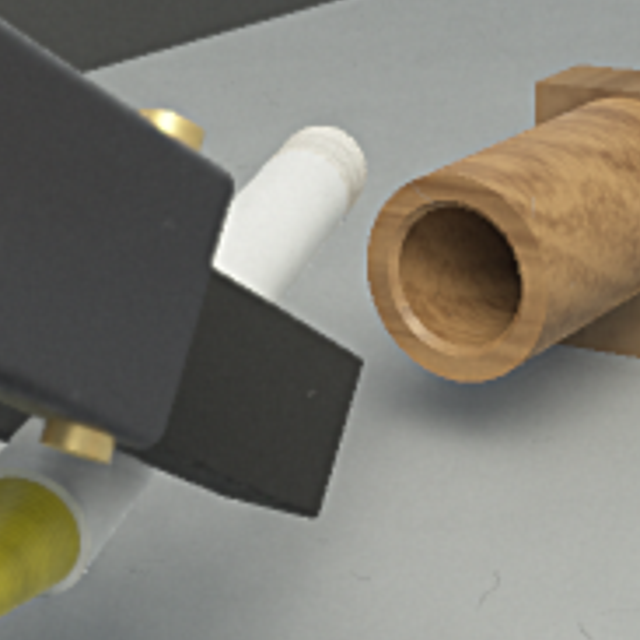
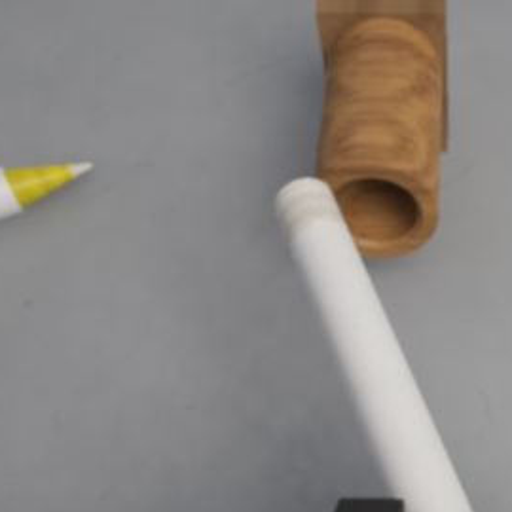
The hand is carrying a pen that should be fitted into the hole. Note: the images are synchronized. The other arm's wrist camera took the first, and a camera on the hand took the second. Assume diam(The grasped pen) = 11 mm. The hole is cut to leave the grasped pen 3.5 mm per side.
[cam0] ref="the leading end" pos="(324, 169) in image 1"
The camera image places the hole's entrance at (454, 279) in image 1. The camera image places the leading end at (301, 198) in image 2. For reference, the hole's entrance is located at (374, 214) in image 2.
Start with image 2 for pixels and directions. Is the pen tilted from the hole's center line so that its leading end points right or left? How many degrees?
Left, 22°

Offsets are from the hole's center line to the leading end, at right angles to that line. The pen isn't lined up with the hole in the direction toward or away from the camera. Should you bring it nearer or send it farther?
Farther

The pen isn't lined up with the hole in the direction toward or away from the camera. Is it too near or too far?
Too near
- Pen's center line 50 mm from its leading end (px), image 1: (214, 302)
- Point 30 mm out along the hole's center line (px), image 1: (318, 350)
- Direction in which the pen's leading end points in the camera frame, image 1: [0.23, -0.46, 0.86]
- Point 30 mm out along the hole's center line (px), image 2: (366, 331)
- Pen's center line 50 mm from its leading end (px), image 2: (391, 414)
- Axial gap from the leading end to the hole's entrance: 11 mm
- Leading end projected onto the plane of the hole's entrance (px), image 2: (307, 156)
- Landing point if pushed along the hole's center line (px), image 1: (374, 148)

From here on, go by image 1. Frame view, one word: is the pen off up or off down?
up

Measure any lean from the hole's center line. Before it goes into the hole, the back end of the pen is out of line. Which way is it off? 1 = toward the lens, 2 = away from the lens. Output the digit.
1

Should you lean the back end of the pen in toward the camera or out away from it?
away
